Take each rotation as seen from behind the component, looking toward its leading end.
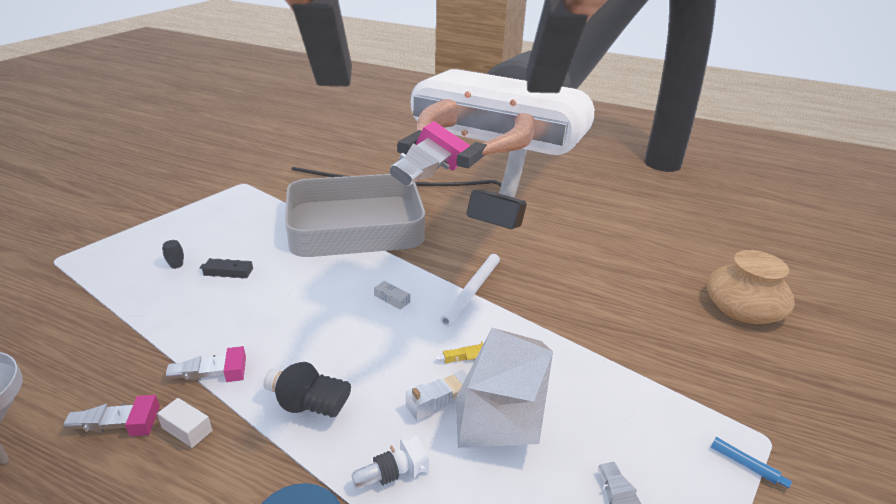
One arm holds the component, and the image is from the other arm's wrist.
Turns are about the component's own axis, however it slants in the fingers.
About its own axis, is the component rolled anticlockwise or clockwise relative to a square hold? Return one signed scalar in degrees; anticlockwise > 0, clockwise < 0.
23
